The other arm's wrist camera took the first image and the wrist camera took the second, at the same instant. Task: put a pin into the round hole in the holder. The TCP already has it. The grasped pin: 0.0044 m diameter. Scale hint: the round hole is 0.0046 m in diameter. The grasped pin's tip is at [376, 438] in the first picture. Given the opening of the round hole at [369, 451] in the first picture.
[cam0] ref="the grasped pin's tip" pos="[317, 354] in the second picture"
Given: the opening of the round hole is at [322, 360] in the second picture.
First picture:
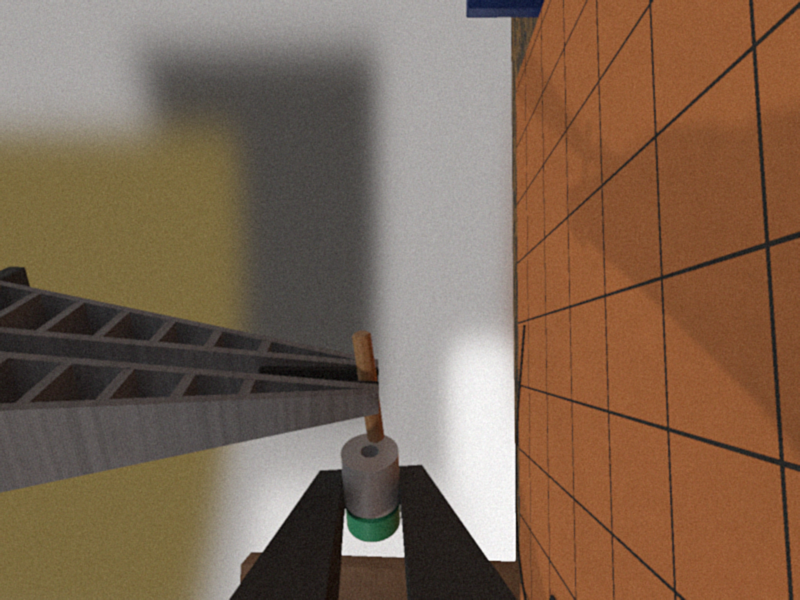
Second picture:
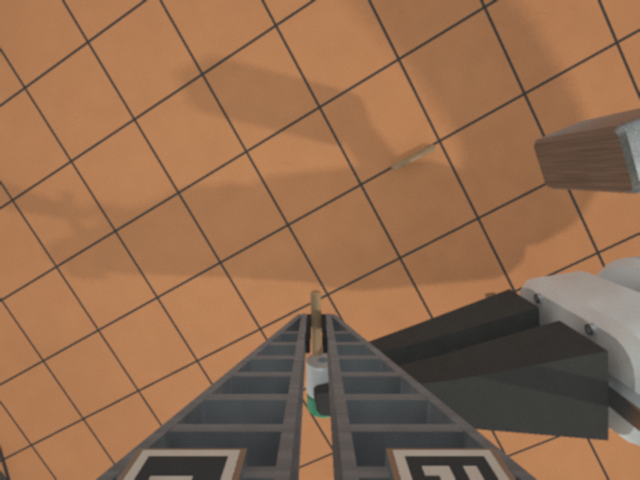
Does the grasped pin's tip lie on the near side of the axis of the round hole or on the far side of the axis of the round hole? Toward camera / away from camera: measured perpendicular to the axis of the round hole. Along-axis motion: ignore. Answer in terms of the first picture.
Far side

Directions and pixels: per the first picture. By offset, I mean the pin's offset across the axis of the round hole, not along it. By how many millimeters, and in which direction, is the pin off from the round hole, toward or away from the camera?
2.4 mm away from the camera

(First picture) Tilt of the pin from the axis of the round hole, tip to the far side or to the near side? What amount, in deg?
Near side, 0.8 degrees

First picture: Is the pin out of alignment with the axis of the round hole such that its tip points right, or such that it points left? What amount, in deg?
Right, 4.2 degrees

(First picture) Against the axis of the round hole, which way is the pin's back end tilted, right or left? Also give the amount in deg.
Left, 4.2 degrees
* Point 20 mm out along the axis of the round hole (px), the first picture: [365, 381]
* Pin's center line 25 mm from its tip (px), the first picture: [363, 349]
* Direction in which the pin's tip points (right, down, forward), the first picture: [0.10, 0.92, 0.37]
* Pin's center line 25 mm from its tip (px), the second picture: [315, 301]
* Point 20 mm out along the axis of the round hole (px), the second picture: [322, 316]
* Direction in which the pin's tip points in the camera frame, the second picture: [0.02, 0.96, 0.28]
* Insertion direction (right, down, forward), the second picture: [0.01, 0.98, 0.21]
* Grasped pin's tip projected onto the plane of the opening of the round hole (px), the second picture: [317, 358]
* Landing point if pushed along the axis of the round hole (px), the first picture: [376, 444]
